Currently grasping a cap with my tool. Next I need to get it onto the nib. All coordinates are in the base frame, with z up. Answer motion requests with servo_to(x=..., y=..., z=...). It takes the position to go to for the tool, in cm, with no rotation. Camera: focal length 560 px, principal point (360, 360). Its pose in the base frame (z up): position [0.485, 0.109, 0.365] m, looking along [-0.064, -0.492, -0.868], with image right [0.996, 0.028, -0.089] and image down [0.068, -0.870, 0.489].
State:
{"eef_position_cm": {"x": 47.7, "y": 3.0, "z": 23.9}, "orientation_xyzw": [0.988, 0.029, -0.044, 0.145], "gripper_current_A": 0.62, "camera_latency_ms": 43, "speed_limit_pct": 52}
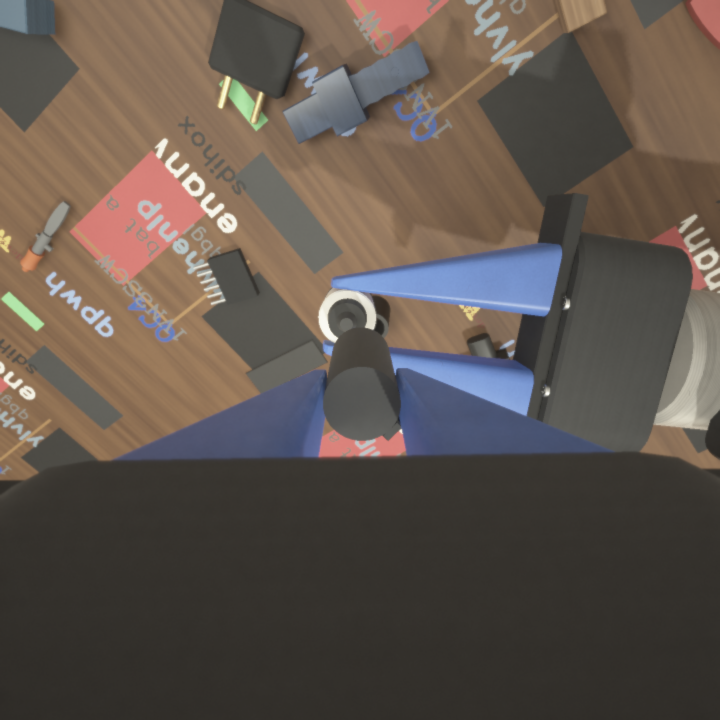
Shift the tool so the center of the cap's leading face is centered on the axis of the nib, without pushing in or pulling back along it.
servo_to(x=47.2, y=3.6, z=23.8)
